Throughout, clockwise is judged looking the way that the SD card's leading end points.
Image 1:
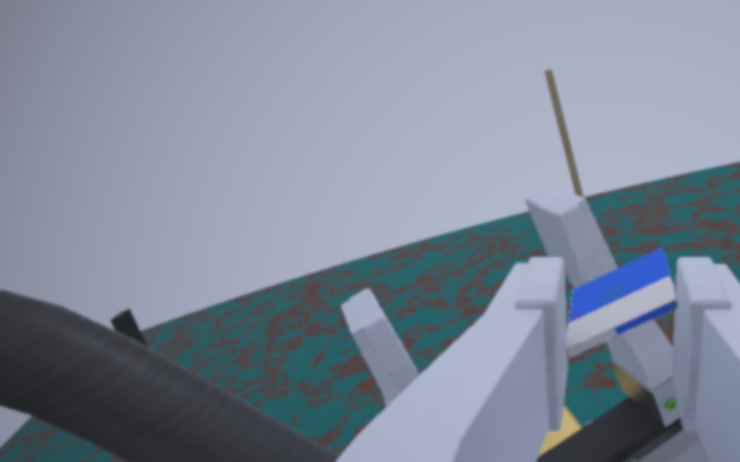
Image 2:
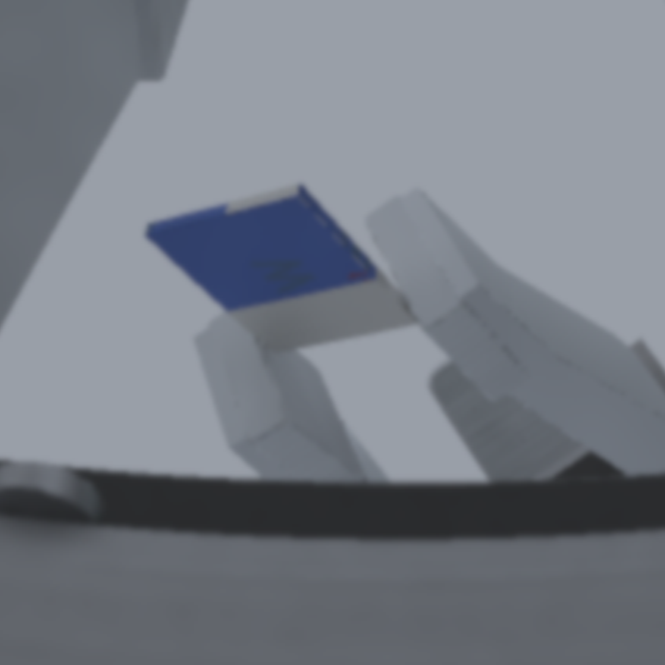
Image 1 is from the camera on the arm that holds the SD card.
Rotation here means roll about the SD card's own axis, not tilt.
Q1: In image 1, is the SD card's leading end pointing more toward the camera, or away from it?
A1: away
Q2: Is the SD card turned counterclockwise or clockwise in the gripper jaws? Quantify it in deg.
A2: 27.1° counterclockwise
